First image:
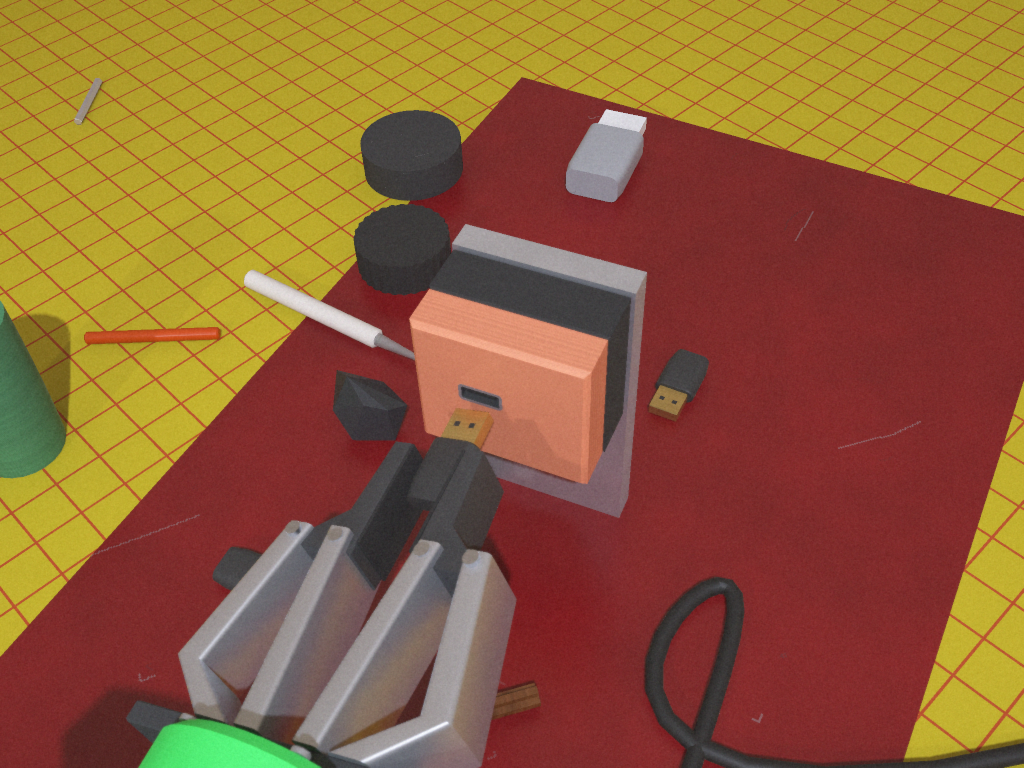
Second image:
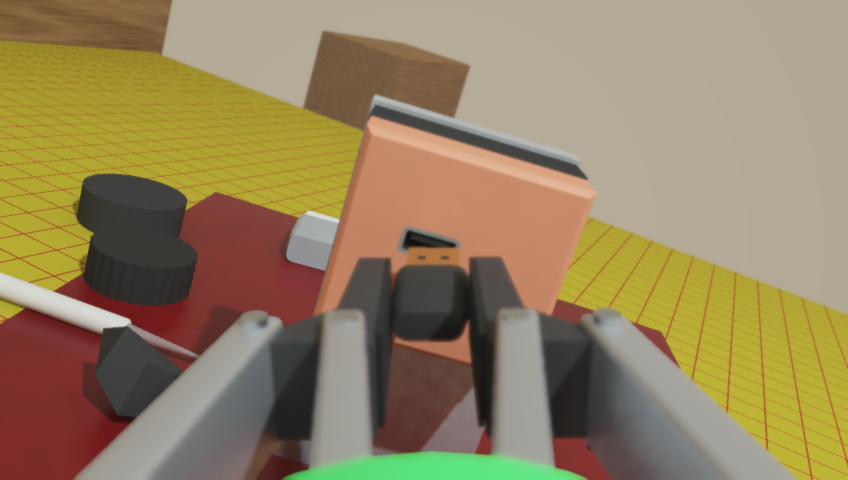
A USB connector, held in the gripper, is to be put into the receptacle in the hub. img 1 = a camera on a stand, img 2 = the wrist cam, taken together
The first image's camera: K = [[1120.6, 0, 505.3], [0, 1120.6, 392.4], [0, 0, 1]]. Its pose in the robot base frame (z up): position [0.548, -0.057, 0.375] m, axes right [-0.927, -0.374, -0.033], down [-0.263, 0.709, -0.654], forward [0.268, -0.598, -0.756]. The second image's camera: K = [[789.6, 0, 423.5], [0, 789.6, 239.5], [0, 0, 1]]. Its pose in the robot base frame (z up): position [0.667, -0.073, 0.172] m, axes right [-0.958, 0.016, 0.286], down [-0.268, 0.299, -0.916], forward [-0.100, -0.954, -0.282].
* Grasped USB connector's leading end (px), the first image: (475, 414)
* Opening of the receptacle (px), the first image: (480, 397)
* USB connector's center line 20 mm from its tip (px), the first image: (447, 467)
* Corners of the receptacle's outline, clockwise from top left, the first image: (460, 385), (498, 397), (499, 408), (461, 396)
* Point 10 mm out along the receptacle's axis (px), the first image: (466, 420)
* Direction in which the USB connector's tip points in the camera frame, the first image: [0.39, -0.78, 0.49]
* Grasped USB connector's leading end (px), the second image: (434, 256)
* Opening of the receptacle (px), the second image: (429, 246)
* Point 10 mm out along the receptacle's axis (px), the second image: (428, 259)
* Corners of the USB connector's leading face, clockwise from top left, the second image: (408, 247), (459, 247), (459, 264), (409, 264)
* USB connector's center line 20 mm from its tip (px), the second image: (430, 295)
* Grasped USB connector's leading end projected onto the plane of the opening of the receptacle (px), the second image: (434, 247)
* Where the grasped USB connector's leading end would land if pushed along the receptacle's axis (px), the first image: (484, 398)
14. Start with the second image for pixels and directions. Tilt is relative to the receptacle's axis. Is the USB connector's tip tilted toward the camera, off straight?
Yes.
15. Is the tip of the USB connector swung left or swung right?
It's swung right.
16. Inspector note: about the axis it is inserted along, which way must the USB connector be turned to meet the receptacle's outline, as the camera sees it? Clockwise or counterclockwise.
clockwise
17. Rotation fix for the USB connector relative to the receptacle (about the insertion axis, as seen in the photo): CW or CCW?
CW
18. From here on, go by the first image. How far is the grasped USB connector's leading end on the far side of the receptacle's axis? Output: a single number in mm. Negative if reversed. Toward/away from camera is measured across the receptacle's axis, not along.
0
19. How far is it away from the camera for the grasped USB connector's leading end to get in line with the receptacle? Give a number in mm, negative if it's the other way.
0
